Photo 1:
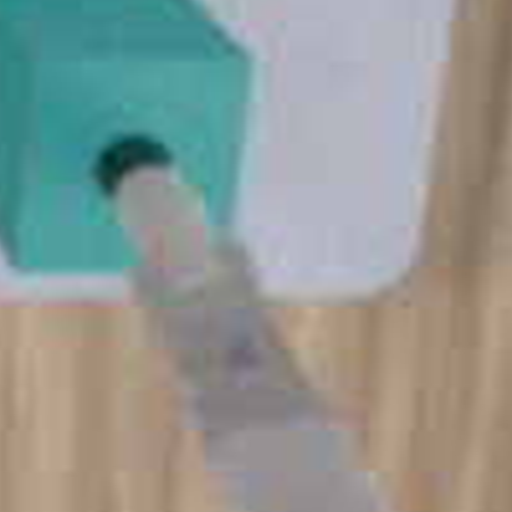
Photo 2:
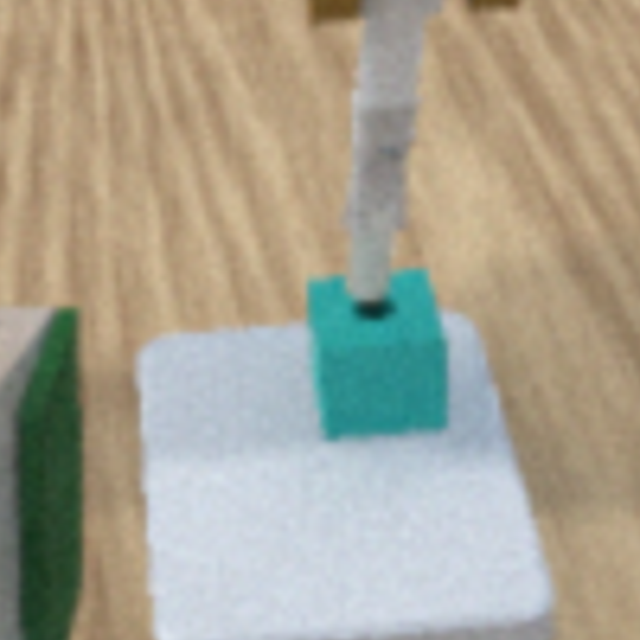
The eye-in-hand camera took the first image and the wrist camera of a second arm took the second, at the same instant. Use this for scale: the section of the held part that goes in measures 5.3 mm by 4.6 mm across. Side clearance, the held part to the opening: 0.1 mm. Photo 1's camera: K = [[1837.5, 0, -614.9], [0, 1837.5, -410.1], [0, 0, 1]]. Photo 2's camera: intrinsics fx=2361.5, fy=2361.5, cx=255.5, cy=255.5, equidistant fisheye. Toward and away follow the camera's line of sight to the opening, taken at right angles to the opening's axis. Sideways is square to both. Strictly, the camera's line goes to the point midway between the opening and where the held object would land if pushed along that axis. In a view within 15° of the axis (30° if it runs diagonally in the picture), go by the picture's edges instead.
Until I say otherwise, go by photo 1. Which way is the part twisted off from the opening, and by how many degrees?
Counterclockwise, 17.8°

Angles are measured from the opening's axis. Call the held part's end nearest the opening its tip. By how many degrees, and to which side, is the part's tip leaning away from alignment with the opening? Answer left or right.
6.0 degrees, right

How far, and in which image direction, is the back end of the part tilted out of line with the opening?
6.0° to the left

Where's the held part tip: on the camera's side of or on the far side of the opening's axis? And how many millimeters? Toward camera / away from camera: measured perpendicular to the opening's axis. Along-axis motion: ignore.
1 mm to the far side

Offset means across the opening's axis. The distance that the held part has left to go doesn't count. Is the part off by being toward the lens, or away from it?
Away from the lens, 1 mm.
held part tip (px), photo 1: [153, 198]
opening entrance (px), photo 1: [132, 168]
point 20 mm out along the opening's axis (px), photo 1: [285, 377]
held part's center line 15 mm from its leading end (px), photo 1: [231, 355]
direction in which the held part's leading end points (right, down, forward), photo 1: [0.12, -0.24, 0.96]
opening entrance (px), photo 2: [374, 308]
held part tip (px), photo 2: [366, 290]
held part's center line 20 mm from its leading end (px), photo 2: [383, 123]
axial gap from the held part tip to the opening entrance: 2 mm
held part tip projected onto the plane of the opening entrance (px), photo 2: [367, 304]
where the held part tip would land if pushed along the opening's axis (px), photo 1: [141, 182]

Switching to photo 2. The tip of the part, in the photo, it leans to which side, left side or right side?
left
